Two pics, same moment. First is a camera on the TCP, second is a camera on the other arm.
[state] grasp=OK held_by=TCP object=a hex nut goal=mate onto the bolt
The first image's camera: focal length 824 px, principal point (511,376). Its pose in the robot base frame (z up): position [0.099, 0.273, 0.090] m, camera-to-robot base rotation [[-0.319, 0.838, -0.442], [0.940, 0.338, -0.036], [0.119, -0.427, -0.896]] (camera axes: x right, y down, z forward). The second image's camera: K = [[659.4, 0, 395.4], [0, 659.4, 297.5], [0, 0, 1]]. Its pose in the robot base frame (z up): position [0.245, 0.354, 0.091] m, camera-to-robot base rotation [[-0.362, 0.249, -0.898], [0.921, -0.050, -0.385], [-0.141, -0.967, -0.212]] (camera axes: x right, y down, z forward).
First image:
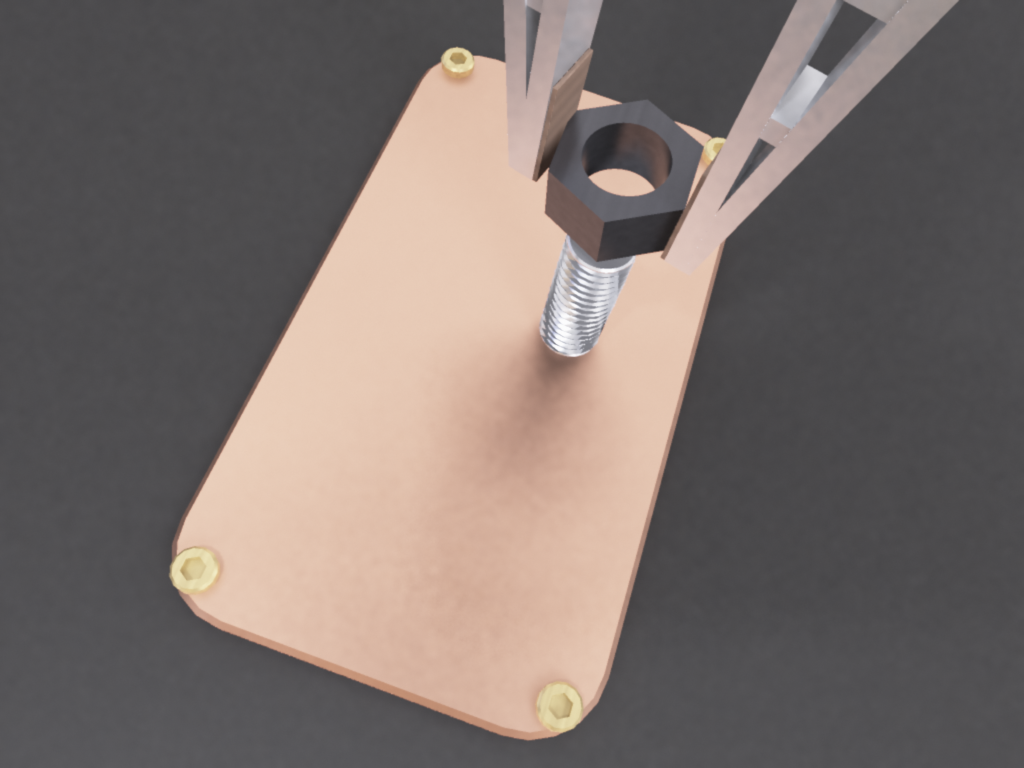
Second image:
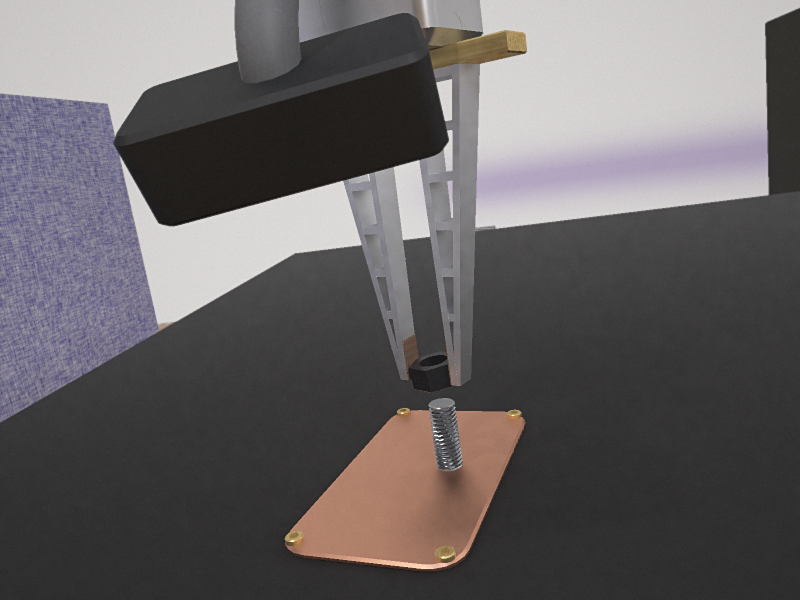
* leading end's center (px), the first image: (617,203)
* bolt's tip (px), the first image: (603,240)
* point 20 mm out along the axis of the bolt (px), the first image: (642,136)
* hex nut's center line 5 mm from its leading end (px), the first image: (622,177)
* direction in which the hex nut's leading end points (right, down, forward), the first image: [-0.01, 0.41, 0.91]
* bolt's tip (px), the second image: (441,402)
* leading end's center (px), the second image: (438,382)
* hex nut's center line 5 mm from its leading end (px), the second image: (435,369)
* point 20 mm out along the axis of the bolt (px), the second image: (434,350)
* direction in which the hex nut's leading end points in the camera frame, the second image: [0.25, 0.94, 0.22]
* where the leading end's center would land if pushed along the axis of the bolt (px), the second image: (441,402)
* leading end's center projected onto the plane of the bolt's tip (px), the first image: (603,240)
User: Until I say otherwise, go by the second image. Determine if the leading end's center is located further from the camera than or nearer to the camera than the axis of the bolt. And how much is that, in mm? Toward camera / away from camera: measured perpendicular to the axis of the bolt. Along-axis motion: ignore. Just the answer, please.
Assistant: 0.0 mm
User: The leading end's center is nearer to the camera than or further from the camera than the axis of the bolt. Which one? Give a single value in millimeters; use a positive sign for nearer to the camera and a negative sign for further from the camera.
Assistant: 0.0
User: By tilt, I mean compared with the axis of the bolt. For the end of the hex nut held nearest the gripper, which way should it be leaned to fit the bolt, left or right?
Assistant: right
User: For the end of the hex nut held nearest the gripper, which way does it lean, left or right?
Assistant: left
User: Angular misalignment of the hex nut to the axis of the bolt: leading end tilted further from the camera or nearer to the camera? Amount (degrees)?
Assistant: further, 1°
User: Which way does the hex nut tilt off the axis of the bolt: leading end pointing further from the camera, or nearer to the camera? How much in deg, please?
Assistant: further, 1°
